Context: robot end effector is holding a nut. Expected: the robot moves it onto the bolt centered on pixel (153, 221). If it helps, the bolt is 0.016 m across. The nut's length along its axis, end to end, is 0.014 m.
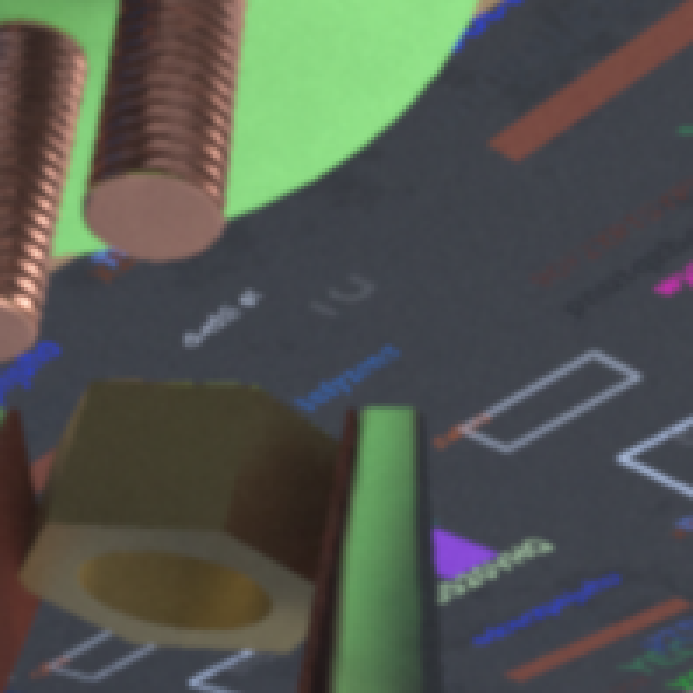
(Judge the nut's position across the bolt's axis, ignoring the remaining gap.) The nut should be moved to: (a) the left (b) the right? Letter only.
a
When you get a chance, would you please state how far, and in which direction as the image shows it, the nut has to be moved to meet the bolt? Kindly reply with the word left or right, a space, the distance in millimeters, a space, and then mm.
left 8 mm
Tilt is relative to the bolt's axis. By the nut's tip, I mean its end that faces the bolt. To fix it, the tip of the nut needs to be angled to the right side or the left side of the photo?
It needs to be angled to the left side.
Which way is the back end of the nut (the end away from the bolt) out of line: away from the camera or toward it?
Away from the camera
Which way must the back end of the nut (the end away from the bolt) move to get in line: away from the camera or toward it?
Toward it
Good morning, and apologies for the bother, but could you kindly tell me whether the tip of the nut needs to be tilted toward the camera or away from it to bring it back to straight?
Away
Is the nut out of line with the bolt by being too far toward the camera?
Yes
